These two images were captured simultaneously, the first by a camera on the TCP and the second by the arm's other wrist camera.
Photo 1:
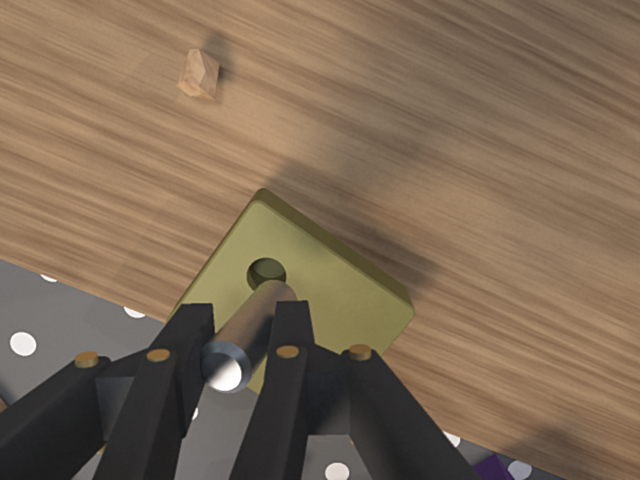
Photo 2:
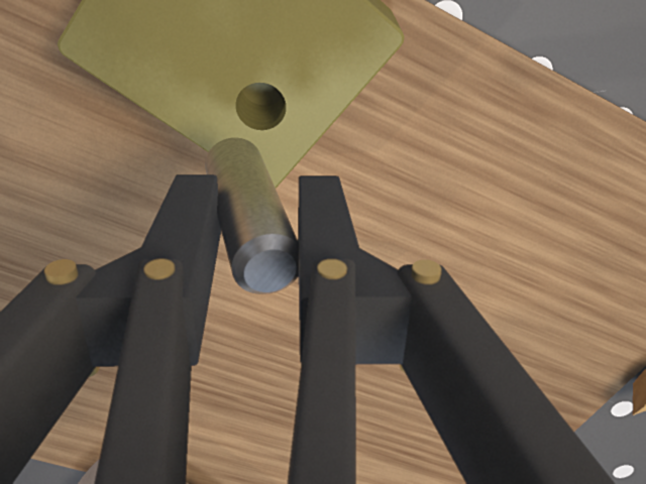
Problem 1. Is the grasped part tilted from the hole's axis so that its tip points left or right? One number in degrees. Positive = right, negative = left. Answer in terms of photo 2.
-13
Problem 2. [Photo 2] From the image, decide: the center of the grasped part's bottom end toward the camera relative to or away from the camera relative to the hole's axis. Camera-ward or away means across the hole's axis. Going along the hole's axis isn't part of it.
Away
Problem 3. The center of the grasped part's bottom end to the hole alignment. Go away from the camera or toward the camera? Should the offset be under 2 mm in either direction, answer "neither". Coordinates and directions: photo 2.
Toward
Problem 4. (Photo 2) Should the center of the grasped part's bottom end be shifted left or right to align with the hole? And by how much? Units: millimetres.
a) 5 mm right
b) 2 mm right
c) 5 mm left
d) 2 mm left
a
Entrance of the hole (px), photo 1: [266, 276]
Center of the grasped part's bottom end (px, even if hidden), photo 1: [277, 298]
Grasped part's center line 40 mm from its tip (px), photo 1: [230, 359]
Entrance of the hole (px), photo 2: [261, 106]
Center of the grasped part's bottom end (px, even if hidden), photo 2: [232, 160]
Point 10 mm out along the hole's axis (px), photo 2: [259, 121]
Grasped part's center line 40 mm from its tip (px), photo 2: [264, 252]
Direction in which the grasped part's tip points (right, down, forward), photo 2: [-0.27, -0.55, 0.79]
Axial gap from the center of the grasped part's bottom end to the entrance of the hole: 28 mm
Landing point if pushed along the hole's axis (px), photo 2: [240, 115]
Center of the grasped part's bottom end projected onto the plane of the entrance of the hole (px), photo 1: [282, 269]
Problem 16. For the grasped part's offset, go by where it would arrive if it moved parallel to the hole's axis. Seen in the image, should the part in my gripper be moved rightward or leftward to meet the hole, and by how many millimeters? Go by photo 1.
Leftward, 5 mm
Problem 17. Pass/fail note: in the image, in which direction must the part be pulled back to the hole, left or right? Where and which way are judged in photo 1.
Left
